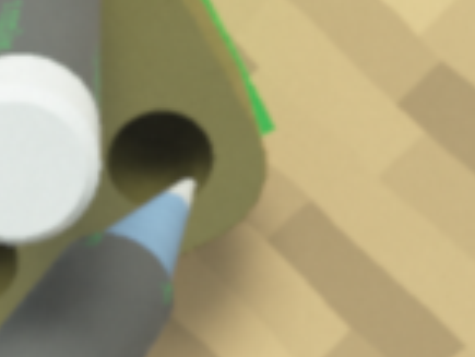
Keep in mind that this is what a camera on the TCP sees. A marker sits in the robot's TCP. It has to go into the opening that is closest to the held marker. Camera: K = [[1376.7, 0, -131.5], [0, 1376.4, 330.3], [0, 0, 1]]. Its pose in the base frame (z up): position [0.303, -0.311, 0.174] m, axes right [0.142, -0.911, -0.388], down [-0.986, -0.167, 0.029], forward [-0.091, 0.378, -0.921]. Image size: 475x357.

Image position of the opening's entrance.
(159, 160)
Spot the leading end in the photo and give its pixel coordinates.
(189, 184)
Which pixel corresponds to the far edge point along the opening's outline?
(166, 208)
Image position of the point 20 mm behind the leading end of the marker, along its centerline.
(144, 245)
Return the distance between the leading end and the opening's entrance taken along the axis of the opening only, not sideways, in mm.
12.8
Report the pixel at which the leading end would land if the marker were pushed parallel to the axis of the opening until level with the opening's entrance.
(183, 150)
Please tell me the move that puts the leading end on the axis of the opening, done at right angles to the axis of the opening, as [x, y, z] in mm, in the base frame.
[-1.7, 2.9, 0.2]
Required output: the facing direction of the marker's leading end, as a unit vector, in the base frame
[0.42, -0.03, -0.91]
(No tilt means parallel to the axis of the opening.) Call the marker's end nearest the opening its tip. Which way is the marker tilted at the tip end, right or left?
Right
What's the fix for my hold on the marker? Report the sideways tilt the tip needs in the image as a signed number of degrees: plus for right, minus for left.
-17.4°
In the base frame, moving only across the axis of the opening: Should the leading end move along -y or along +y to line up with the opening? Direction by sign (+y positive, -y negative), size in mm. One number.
+2.9
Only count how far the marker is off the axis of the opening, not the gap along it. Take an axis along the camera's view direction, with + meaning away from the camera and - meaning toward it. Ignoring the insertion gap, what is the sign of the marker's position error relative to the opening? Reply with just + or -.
-
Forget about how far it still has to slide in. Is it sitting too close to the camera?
Yes
